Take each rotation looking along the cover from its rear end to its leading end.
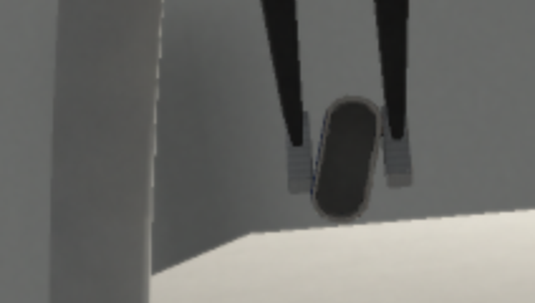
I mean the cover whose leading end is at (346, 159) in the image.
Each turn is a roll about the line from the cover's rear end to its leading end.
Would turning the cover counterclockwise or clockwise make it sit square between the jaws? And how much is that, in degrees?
clockwise, 13.9 degrees
